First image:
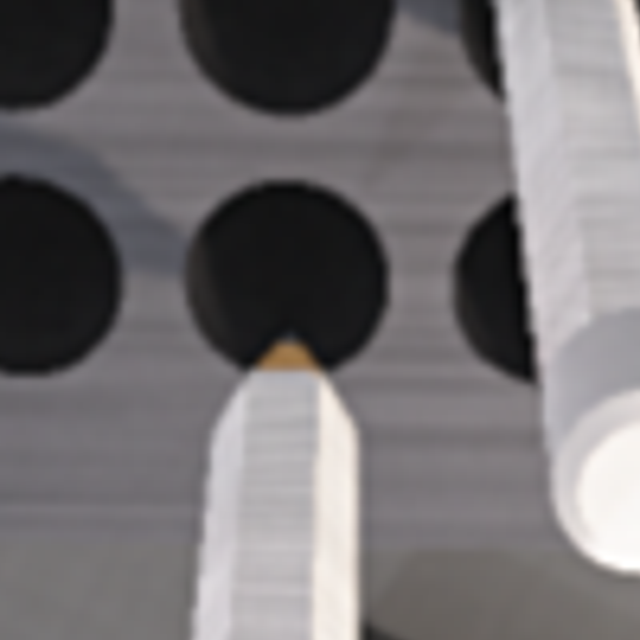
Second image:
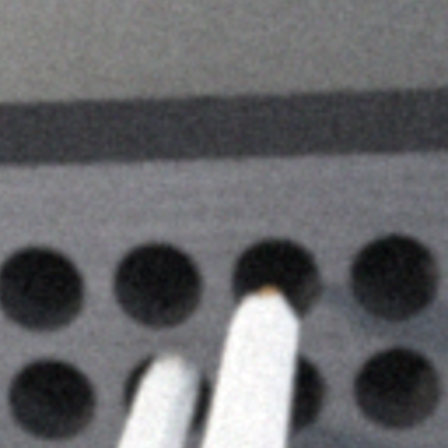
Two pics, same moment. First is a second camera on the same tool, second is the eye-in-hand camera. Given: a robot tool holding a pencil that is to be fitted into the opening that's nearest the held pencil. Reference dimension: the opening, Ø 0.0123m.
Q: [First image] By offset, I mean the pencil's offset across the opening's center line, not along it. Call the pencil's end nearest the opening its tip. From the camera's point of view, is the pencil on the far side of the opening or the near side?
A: The far side
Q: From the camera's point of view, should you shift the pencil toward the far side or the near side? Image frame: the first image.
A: The near side
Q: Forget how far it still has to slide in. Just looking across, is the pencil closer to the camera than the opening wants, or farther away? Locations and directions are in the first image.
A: farther away
